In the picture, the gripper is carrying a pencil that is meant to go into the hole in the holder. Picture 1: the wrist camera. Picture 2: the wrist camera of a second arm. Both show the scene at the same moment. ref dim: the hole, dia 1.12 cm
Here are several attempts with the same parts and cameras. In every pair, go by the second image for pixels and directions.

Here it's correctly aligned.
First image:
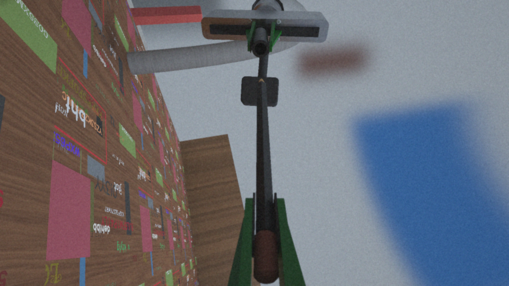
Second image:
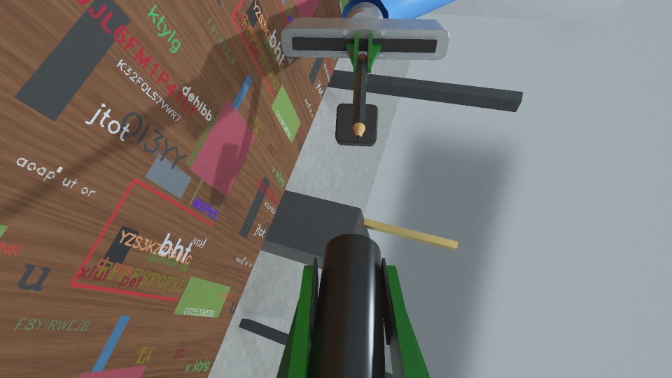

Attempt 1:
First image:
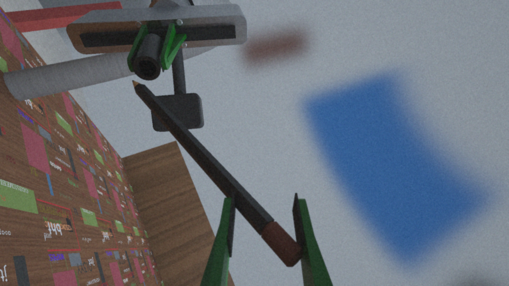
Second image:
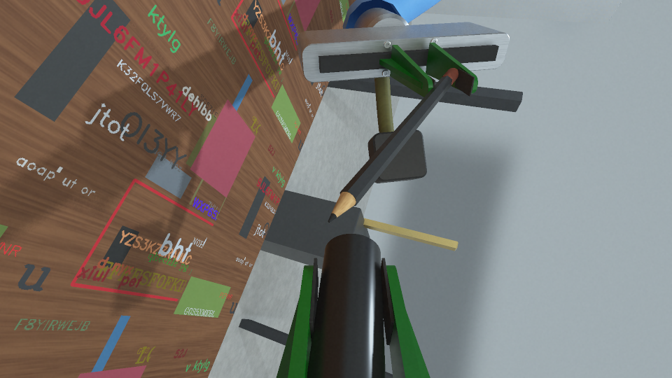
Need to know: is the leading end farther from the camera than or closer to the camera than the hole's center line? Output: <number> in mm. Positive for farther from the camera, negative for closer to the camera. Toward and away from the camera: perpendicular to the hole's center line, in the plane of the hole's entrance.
-2.1
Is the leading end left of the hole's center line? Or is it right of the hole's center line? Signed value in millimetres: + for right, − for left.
-8.2
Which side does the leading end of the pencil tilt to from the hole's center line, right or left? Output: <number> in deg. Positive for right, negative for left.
-26

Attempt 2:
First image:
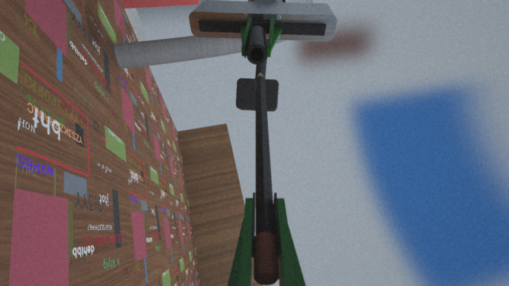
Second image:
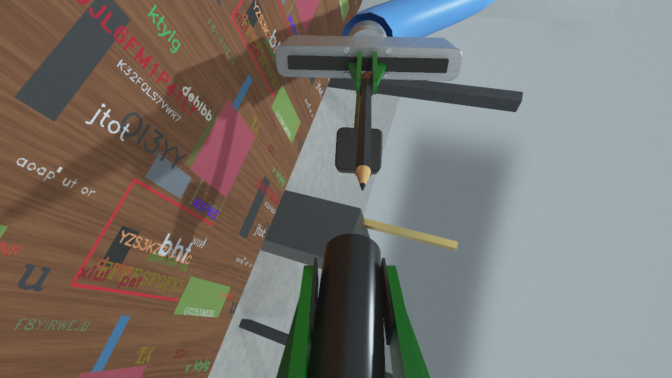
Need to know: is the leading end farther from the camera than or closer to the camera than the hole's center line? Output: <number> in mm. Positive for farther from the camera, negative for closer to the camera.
-1.1
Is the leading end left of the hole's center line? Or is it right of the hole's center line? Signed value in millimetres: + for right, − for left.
2.5
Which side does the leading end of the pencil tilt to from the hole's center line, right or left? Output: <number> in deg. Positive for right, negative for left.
0

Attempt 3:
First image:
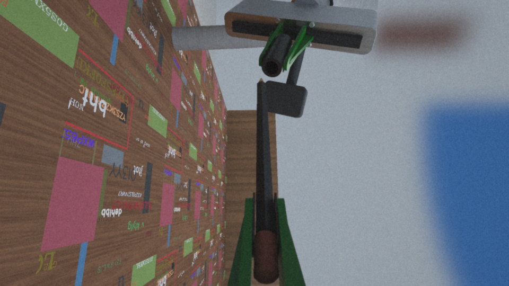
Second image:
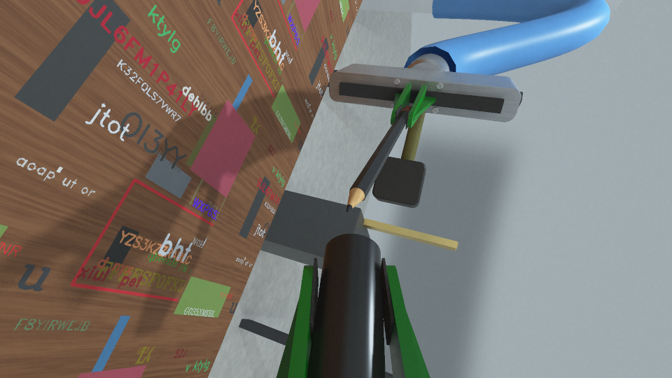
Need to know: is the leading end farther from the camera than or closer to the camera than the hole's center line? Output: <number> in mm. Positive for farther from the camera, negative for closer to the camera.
2.7
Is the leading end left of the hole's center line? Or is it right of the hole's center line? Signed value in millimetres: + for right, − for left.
-2.6
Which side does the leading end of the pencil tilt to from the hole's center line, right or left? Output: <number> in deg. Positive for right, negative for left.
-16

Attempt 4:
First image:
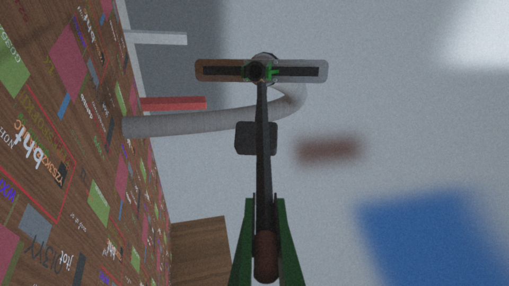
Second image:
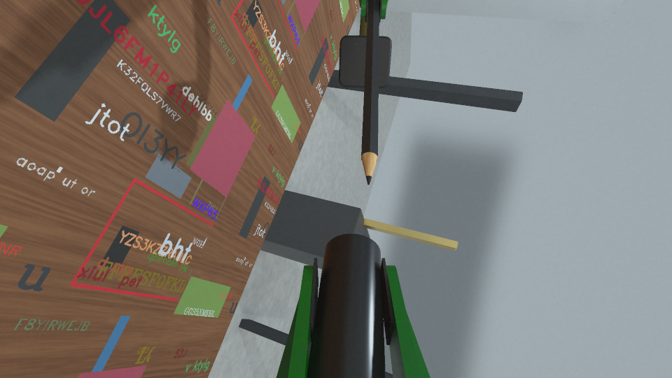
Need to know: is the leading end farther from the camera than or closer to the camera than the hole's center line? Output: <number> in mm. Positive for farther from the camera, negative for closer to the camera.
-4.0
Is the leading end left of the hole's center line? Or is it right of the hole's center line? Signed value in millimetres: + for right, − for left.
4.6
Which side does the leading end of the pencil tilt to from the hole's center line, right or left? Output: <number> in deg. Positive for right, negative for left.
-1
